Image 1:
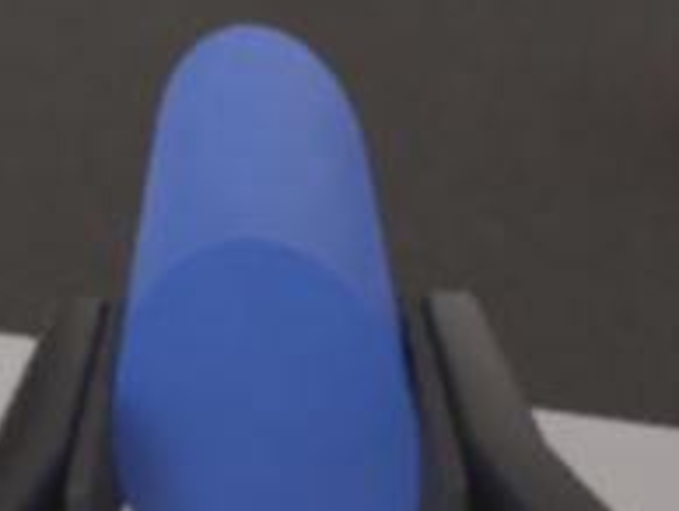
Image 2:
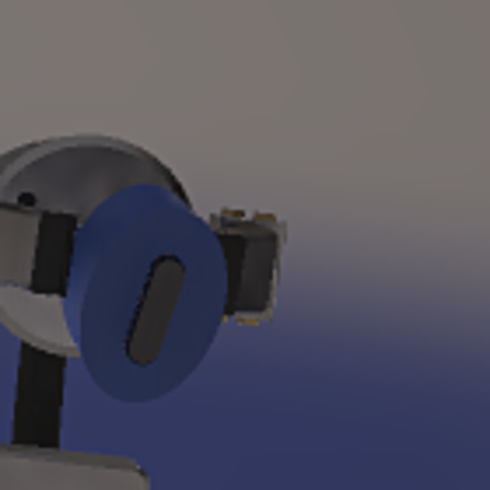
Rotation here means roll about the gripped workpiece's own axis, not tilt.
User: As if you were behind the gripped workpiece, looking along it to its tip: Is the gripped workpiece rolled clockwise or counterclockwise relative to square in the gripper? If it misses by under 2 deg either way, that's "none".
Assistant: counterclockwise
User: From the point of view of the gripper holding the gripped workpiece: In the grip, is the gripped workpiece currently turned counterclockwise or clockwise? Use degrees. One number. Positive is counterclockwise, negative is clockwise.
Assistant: 9
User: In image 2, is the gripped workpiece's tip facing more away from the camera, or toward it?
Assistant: toward
